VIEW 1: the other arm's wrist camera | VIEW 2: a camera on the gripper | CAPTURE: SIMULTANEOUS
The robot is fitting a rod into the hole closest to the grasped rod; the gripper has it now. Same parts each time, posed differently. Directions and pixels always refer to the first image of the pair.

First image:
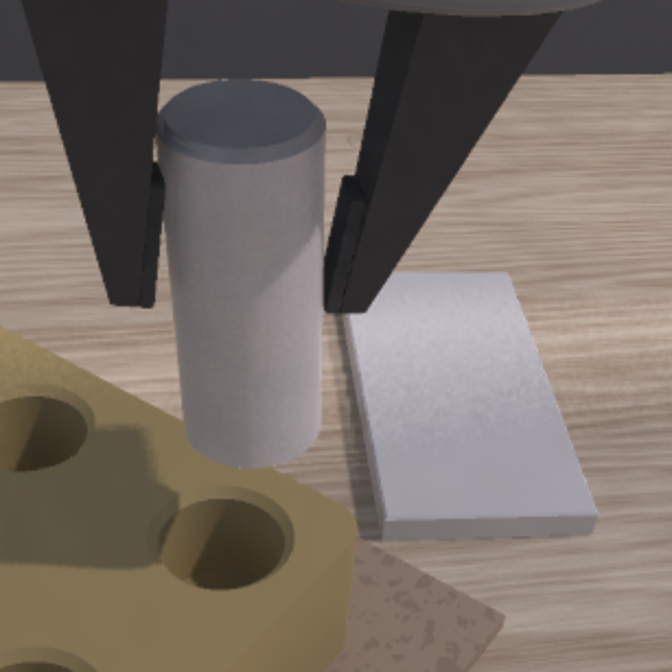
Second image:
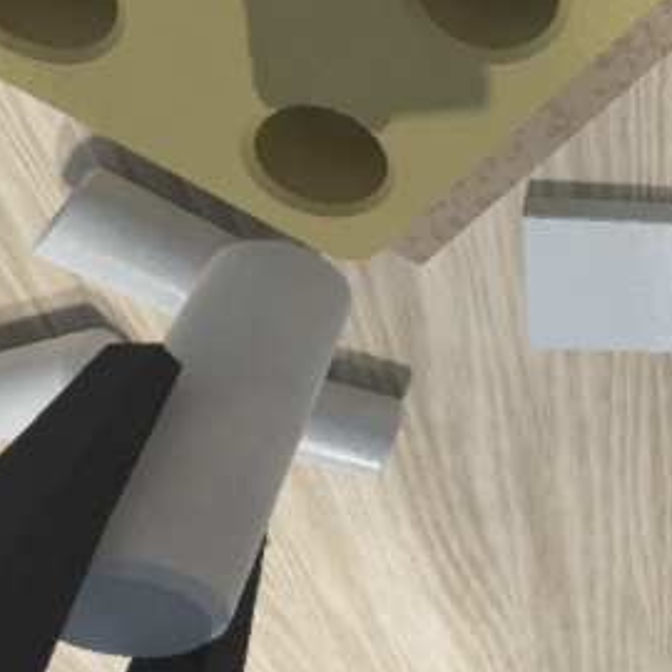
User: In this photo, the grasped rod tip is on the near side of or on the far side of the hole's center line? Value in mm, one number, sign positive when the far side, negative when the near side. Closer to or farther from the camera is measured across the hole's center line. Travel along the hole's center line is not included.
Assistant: 0.7

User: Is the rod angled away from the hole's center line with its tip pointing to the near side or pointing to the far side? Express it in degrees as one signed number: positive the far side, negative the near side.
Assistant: 0.4

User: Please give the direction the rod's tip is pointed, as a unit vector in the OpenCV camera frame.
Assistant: [-0.03, 0.68, 0.73]

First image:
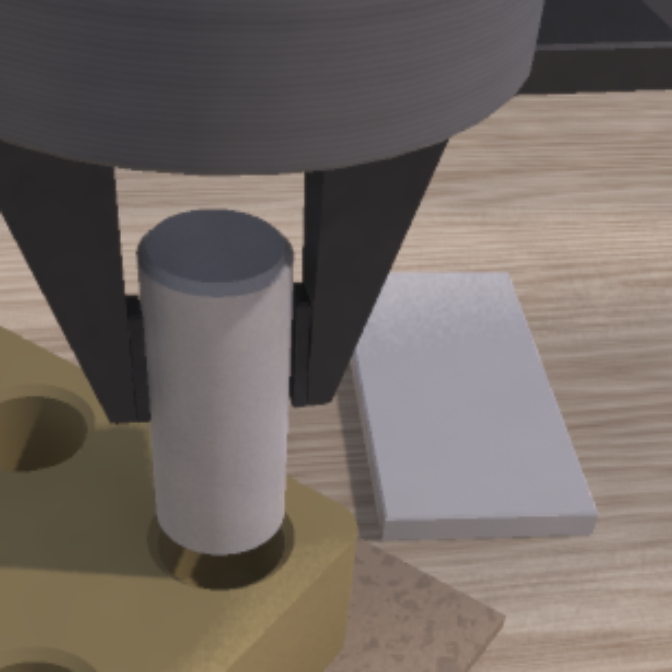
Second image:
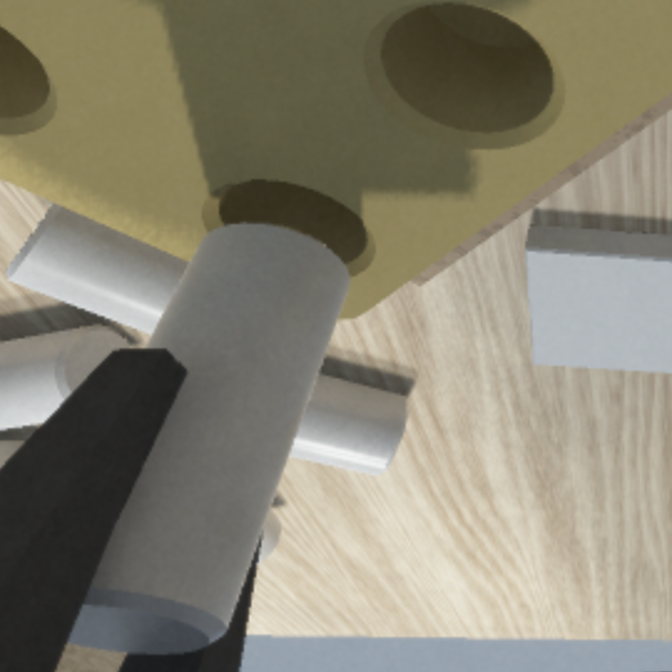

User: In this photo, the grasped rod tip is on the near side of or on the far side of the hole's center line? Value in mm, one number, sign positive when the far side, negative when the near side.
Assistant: 0.0

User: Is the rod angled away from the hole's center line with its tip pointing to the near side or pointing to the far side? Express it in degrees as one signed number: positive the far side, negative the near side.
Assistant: 0.0

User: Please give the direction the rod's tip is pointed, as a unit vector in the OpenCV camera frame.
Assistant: [-0.07, 0.69, 0.72]

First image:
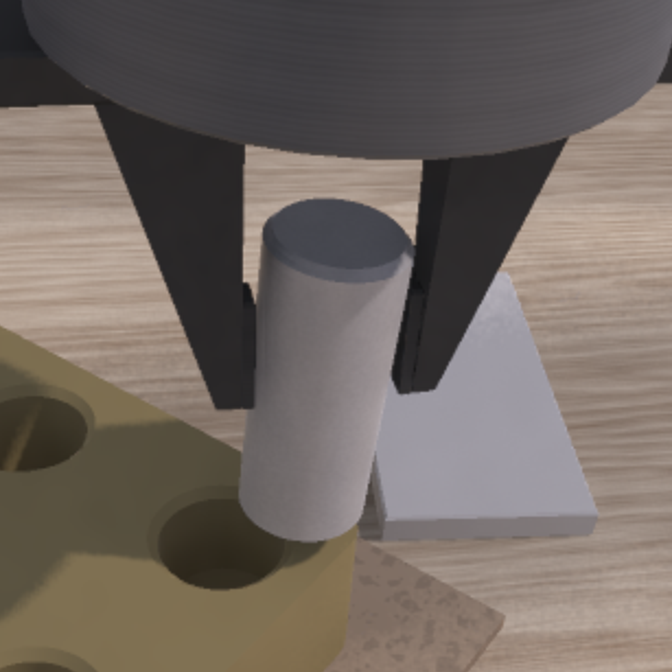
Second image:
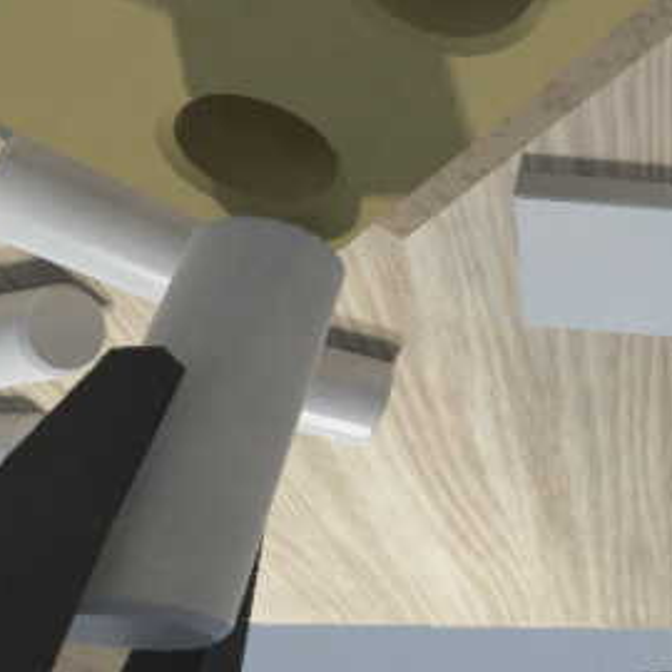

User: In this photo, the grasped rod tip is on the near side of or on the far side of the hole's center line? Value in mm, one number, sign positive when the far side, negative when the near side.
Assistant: 2.3

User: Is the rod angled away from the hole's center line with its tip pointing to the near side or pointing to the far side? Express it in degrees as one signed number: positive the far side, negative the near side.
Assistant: -0.8

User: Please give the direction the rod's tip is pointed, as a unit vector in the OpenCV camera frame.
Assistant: [-0.13, 0.70, 0.71]

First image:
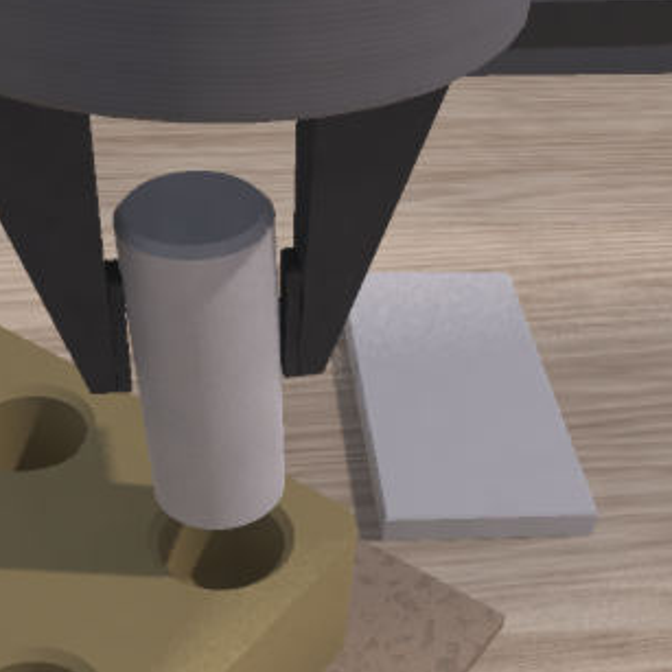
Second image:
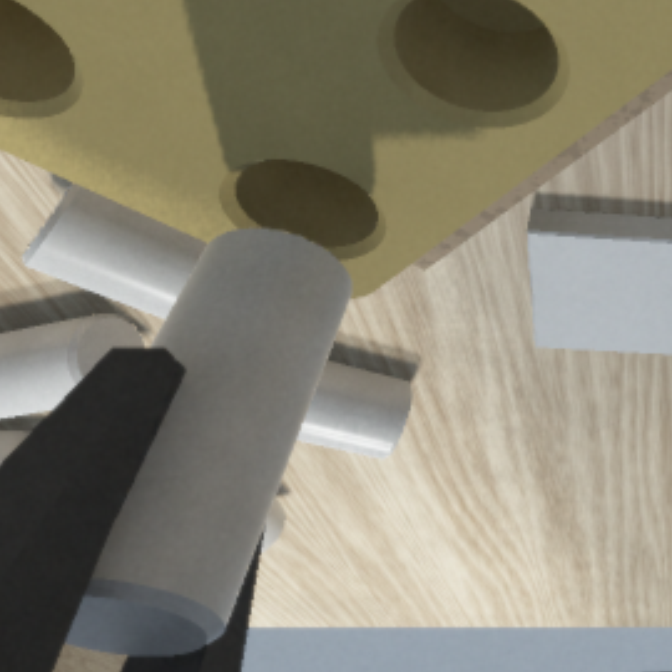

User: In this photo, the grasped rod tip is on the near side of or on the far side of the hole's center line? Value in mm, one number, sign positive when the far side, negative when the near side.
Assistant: 0.1

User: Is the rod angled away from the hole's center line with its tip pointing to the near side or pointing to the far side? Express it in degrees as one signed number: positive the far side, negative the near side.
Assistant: 0.6

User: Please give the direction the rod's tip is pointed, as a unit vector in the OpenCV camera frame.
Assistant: [-0.01, 0.68, 0.74]

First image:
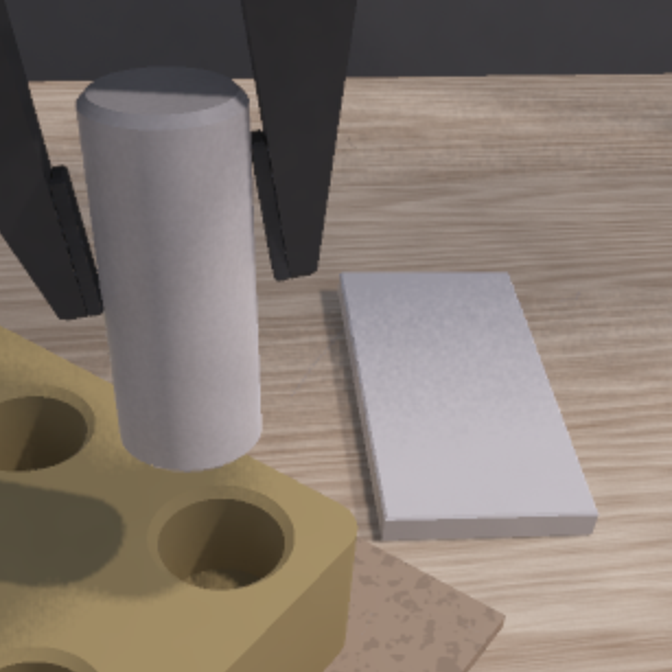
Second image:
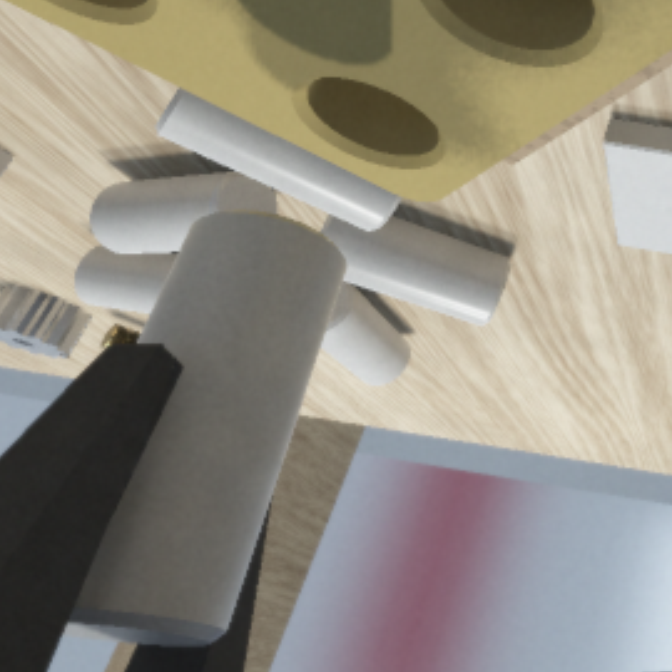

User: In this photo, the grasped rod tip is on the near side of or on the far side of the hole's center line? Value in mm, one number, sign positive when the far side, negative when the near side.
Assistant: -3.3

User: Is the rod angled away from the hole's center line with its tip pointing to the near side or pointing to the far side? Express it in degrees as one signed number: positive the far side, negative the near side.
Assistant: -6.8

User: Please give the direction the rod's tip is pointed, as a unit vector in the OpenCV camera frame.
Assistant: [-0.02, 0.77, 0.64]
